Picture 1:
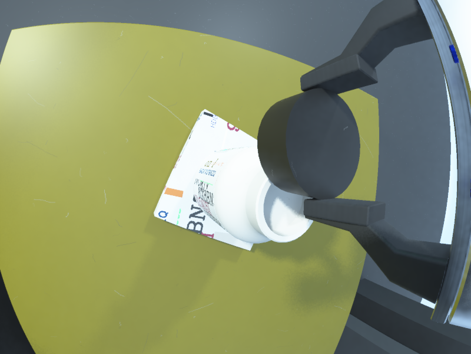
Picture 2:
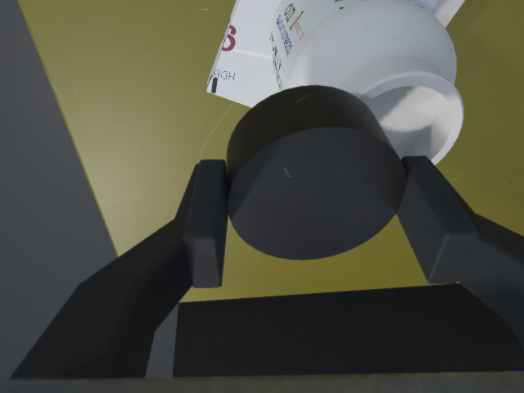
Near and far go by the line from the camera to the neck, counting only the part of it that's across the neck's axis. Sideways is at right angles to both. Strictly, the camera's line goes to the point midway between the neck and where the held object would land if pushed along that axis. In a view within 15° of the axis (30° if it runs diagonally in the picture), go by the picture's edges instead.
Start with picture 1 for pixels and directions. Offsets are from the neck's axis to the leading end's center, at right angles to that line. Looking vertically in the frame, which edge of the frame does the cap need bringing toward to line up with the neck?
The bottom edge
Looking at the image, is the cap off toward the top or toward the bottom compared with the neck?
It's off toward the top of the image.
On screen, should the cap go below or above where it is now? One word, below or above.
below
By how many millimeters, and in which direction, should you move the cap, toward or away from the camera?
4.5 mm away from the camera
